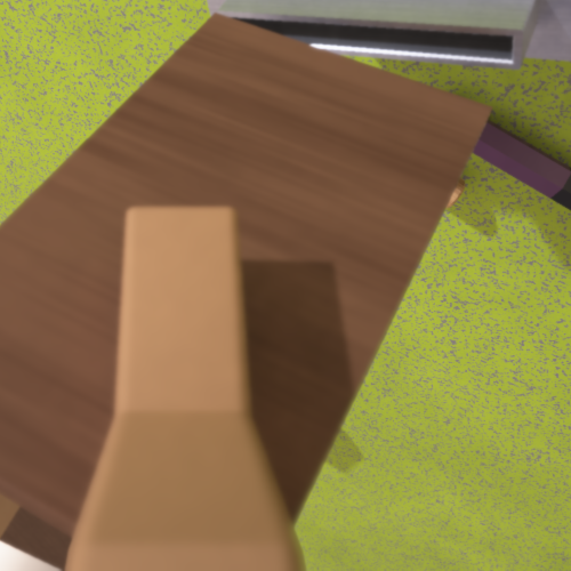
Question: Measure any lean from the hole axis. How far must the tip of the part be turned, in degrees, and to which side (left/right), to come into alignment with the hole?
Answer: 4 degrees, left
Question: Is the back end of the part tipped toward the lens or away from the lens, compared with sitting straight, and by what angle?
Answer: Toward the lens, 5°
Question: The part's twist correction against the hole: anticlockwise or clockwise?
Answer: The twist correction is anticlockwise.
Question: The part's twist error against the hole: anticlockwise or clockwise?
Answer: The twist error is clockwise.
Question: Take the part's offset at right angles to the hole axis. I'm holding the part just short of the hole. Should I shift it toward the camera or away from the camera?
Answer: I should shift it toward the camera.
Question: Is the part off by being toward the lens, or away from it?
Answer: Away from the lens, 1.6 mm.
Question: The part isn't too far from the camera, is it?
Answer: Yes, it is.
